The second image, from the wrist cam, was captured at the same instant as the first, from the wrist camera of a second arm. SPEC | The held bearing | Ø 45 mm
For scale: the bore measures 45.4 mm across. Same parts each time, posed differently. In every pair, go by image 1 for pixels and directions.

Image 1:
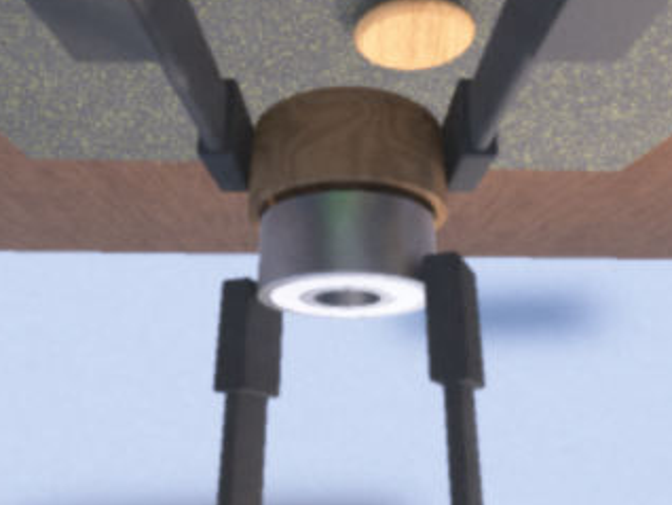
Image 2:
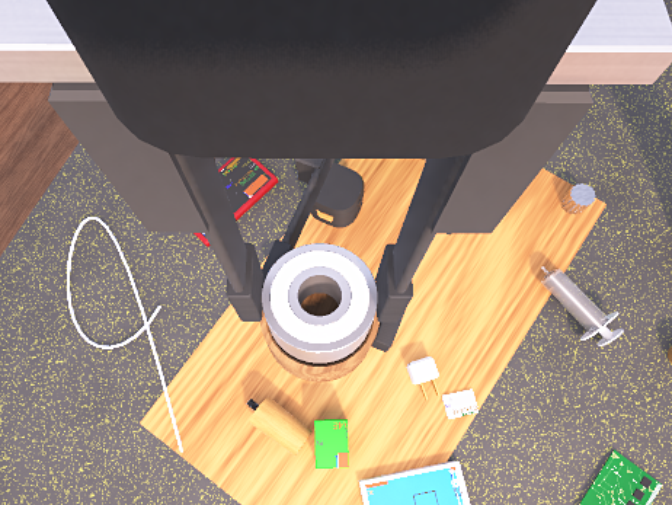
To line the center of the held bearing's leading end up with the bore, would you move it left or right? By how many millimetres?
0.0 mm

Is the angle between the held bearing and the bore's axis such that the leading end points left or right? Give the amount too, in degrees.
0 deg

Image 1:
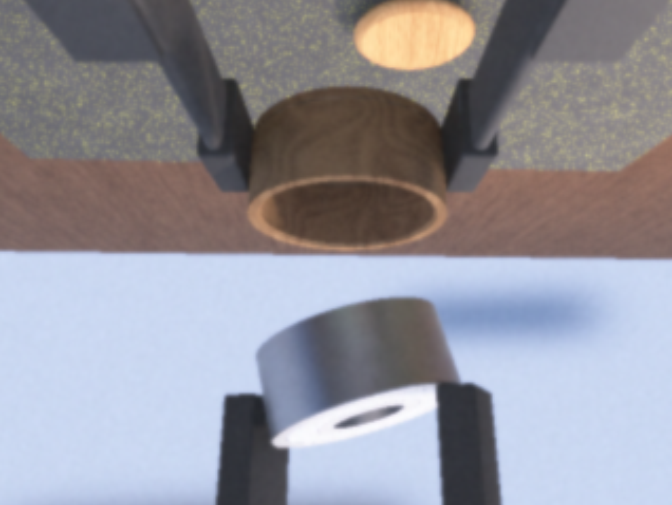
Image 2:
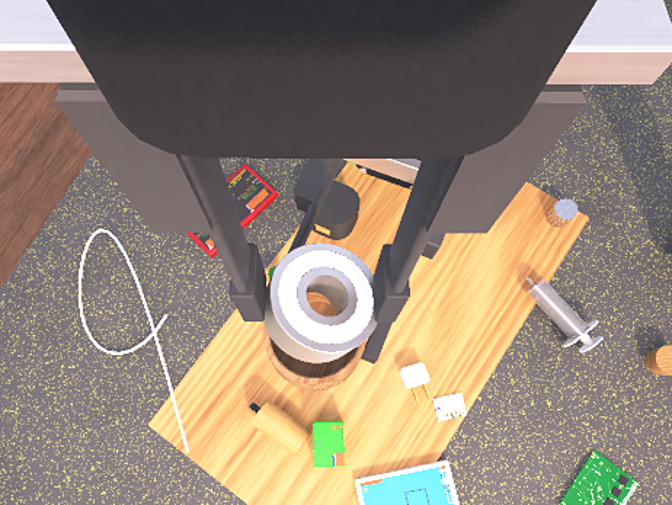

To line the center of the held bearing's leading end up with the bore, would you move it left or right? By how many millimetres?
0.0 mm

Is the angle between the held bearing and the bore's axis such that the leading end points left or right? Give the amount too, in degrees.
15 deg left

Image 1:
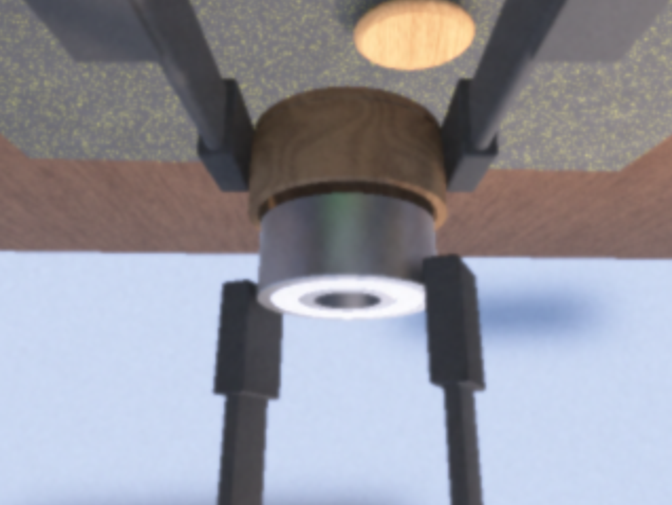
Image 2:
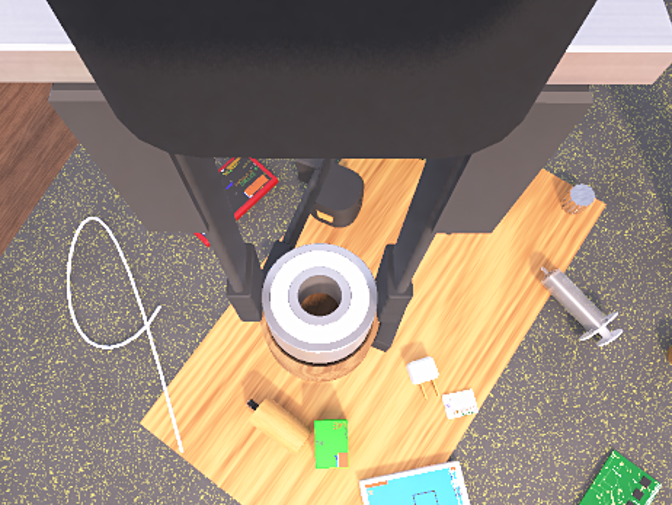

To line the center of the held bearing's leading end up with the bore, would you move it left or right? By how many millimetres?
0.0 mm

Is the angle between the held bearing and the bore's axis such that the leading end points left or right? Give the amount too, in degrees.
0 deg

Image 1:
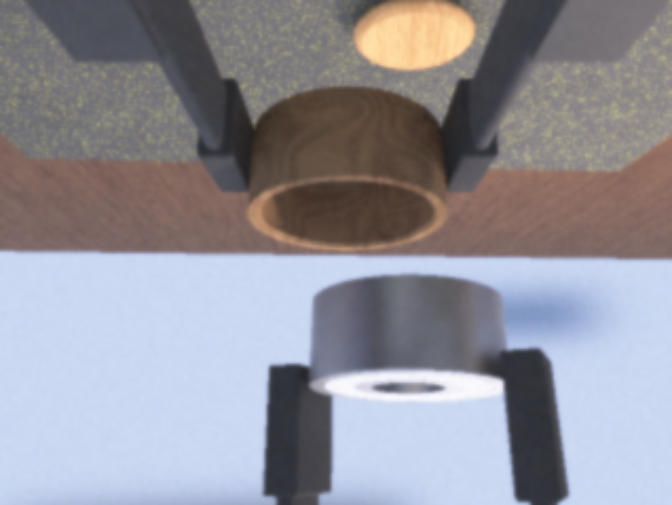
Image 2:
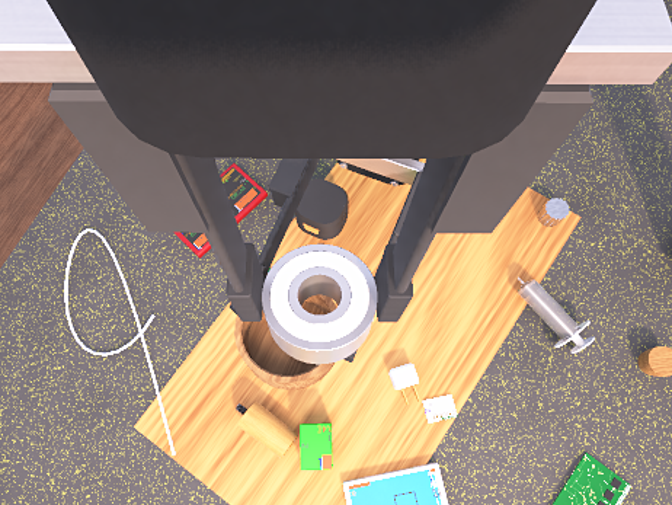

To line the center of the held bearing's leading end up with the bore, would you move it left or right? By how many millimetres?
14.3 mm left

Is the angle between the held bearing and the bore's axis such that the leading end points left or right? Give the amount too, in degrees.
1 deg right

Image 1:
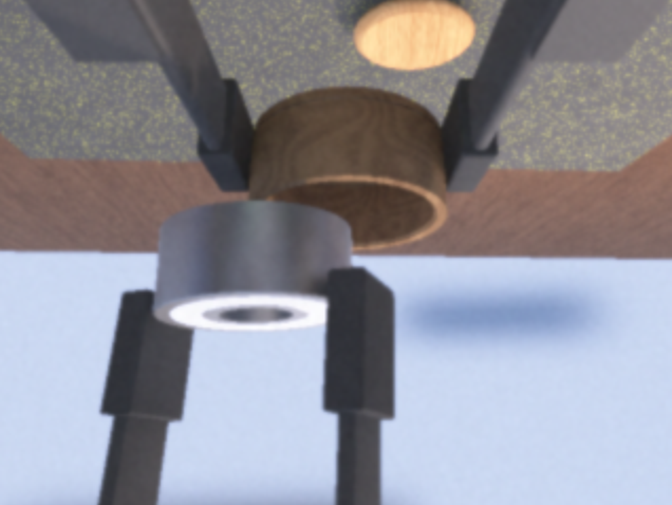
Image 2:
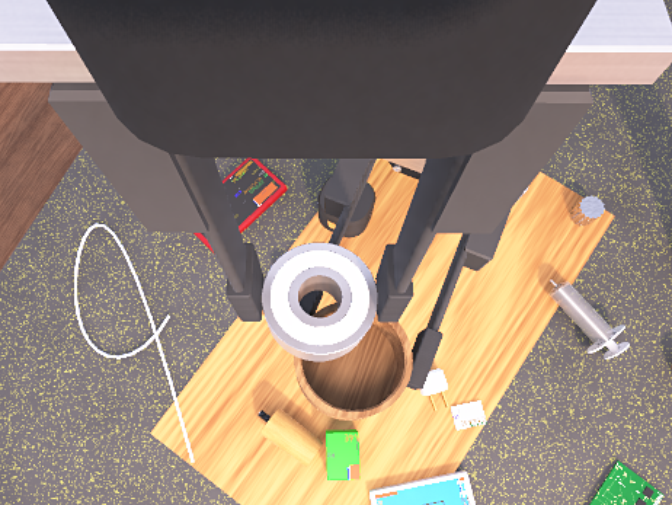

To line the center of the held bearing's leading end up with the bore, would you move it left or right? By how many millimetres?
22.4 mm right

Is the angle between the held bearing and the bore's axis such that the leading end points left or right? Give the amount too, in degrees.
2 deg left

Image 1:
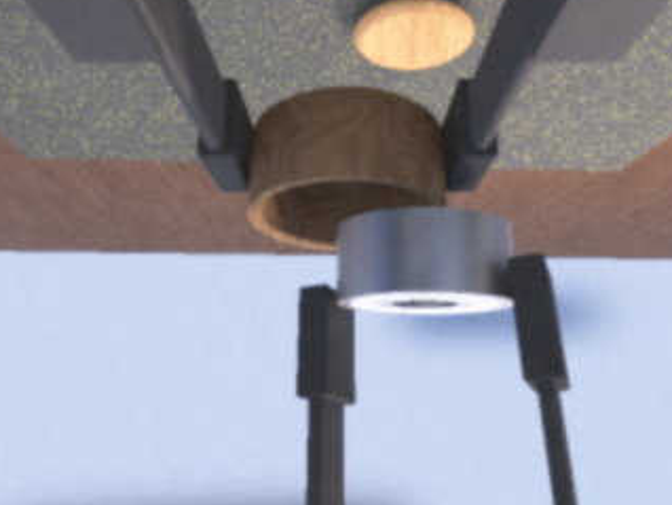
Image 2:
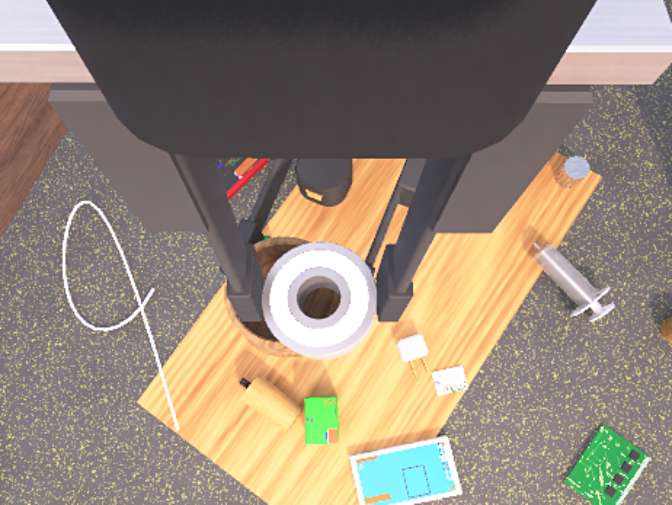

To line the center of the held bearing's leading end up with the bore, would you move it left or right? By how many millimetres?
19.8 mm left

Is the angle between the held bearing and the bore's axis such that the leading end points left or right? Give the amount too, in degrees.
2 deg right
